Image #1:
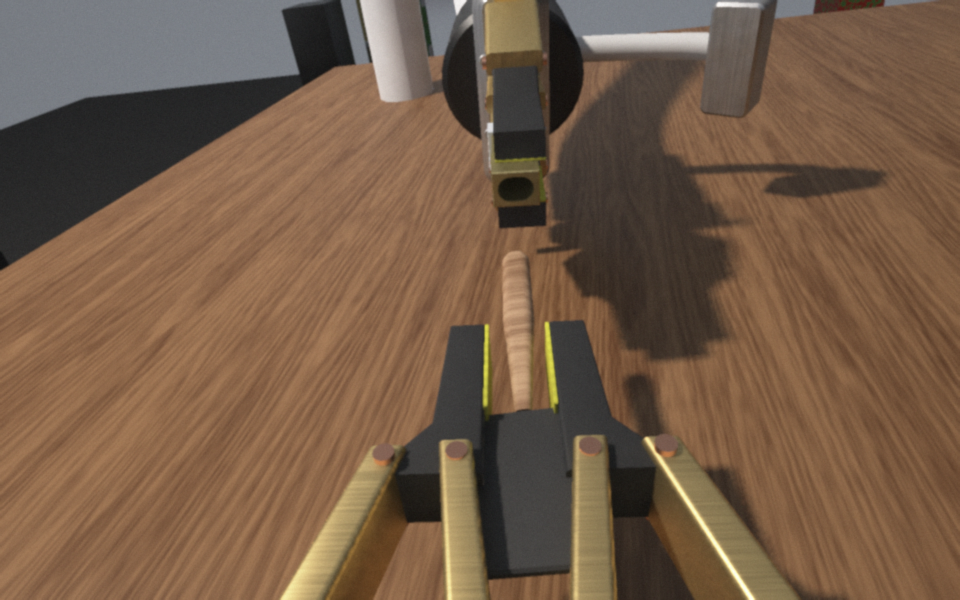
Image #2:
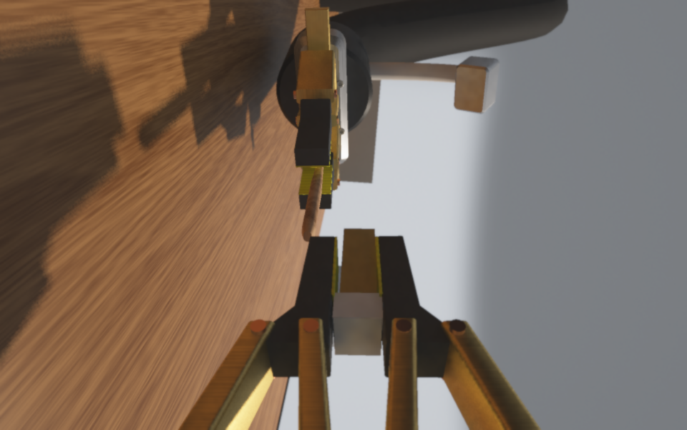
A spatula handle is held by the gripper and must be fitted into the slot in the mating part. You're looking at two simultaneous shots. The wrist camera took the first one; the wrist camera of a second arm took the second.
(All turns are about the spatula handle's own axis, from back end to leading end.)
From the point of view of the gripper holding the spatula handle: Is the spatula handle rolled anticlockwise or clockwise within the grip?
anticlockwise
